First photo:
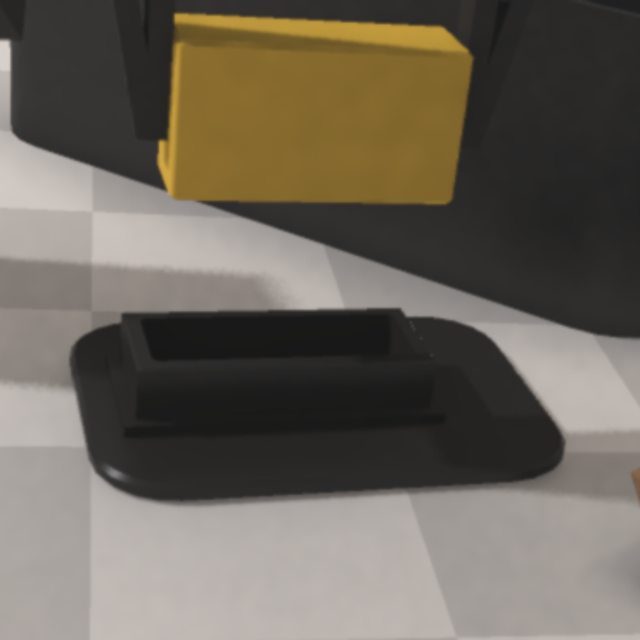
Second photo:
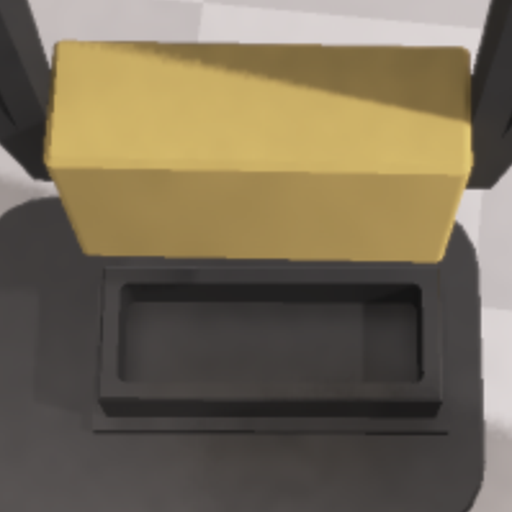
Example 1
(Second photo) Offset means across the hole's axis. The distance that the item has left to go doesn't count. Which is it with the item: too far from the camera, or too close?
Too far from the camera, 5.8 mm.

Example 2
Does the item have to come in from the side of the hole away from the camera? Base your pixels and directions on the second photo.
Yes

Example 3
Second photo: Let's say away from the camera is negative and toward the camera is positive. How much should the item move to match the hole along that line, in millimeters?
+5.8 mm
